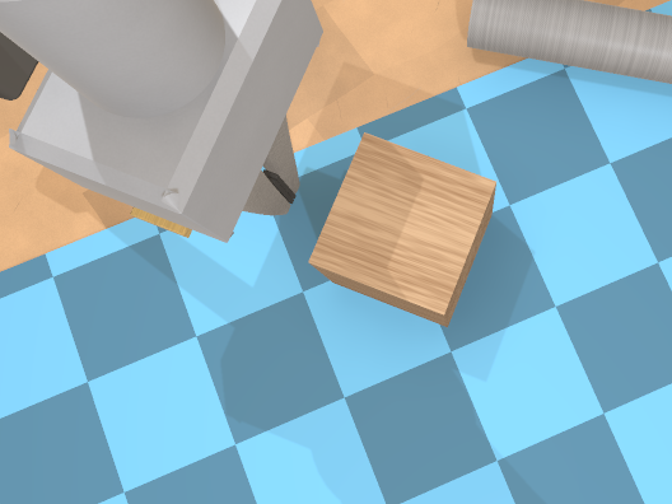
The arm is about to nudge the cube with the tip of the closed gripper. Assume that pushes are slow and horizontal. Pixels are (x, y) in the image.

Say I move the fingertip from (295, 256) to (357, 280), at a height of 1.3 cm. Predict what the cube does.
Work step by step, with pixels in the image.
In the image, it goes mostly right.
The center of mass is at (408, 236). Projected to the push's height, it's at (411, 243).
The push's line passes below the center of mass.
Pushing right, below the center of mass, turns it counterclockwise.
Answer: It slides, and turns counterclockwise by about 10° (seen from above).
